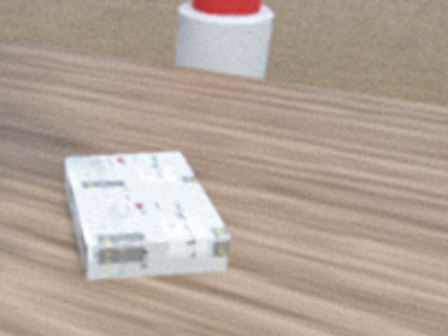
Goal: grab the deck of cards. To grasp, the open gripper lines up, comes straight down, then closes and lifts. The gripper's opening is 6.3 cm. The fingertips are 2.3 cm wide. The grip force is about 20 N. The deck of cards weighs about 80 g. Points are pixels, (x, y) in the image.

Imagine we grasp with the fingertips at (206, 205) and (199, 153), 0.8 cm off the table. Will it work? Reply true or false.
false
